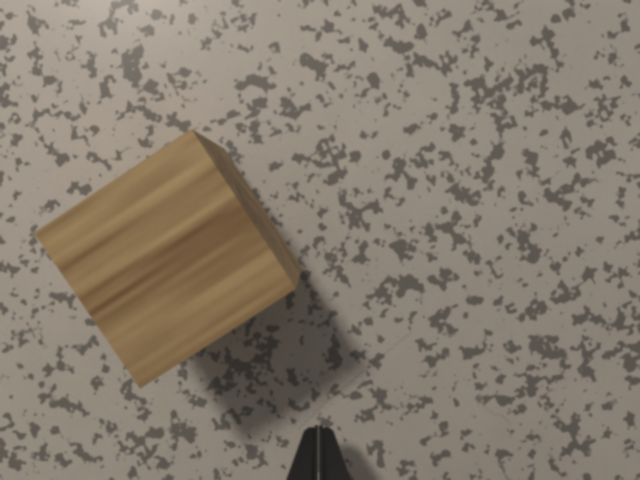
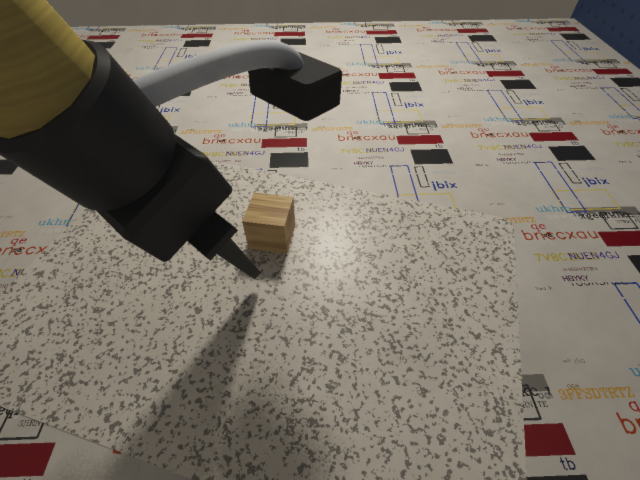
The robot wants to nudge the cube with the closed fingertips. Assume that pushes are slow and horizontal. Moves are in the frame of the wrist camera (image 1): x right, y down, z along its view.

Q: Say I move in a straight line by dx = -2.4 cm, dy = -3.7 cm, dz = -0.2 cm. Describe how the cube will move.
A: It slides along with almost no turn.
